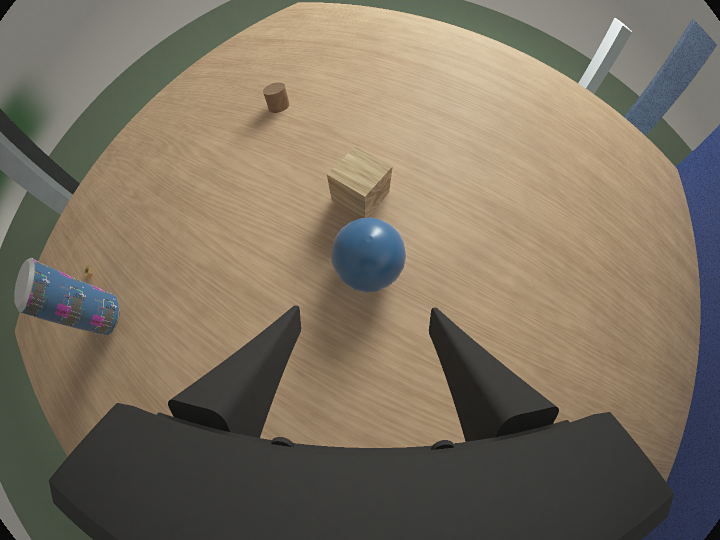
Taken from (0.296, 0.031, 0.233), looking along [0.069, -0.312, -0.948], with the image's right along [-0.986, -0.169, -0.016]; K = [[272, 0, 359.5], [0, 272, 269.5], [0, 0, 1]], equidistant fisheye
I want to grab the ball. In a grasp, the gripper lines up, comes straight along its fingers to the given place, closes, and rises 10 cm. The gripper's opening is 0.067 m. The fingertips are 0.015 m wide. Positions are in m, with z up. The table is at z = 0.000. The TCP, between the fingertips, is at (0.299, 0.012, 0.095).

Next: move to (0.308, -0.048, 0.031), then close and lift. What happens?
It's held firmly, and lifts cleanly.

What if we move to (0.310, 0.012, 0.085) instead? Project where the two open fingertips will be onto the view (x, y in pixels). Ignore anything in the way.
(287, 317) and (407, 320)

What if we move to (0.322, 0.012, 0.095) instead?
(261, 310) and (387, 313)

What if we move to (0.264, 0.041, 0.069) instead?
(358, 382) and (467, 379)

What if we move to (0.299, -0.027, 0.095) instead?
(316, 249) and (436, 250)
